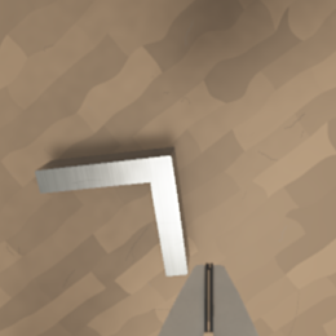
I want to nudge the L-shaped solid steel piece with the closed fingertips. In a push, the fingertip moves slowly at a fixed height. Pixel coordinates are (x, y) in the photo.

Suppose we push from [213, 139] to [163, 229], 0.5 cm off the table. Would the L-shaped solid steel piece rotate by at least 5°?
Yes
